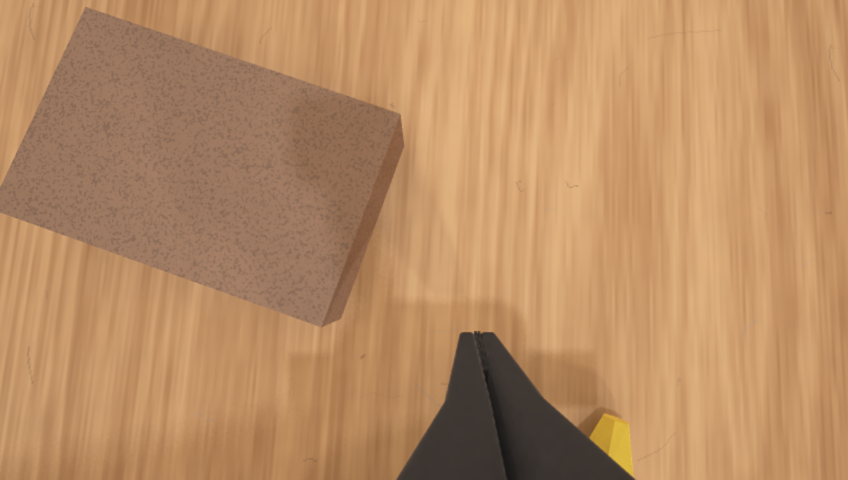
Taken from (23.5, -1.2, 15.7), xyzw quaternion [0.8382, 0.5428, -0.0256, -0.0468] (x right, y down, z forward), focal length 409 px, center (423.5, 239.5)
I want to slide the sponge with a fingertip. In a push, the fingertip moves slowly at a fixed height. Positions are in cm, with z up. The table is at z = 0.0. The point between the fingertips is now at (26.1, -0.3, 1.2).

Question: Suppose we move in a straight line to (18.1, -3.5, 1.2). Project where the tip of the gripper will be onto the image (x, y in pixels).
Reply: (303, 174)

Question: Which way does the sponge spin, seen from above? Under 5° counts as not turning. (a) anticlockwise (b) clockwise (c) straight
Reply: a
